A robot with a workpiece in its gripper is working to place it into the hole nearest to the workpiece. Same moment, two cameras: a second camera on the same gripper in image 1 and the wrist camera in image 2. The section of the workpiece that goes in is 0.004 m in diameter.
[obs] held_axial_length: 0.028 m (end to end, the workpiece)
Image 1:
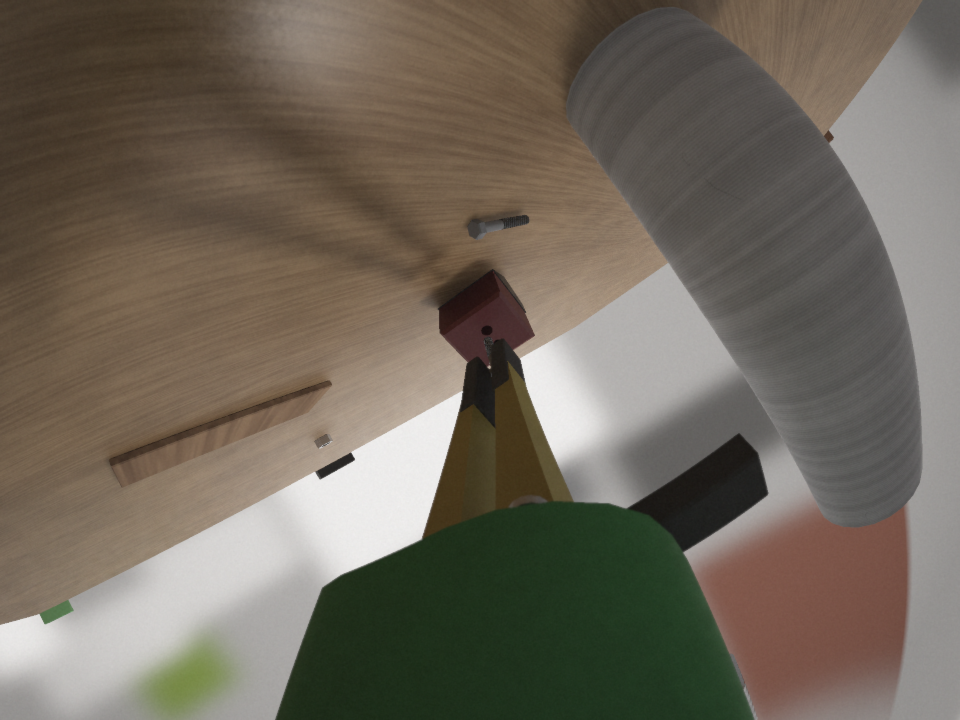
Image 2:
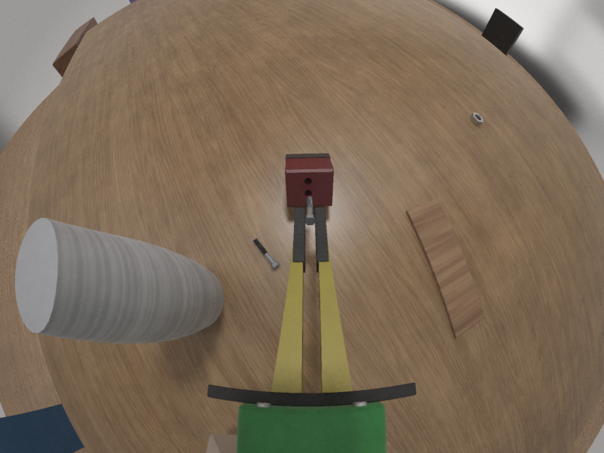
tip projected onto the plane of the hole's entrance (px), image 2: x=309, y=193
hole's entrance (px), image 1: x=486, y=330
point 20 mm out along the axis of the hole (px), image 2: x=309, y=207
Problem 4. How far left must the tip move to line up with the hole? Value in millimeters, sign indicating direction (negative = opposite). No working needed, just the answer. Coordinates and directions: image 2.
+0.6
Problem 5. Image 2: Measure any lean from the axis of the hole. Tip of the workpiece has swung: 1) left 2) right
2
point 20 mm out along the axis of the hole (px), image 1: x=492, y=354
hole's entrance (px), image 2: x=308, y=193
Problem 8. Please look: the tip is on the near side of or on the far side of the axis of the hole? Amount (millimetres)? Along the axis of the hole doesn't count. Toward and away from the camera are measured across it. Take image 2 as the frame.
0.2 mm to the far side
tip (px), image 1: x=487, y=340
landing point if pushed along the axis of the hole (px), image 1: x=485, y=331
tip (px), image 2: x=309, y=198
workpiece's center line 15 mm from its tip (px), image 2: x=309, y=210
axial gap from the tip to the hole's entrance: 8.2 mm
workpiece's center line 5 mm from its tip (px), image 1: x=489, y=345
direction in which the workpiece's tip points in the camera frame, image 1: [-0.13, -0.53, 0.84]
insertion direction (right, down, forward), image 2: [-0.02, -0.58, 0.82]
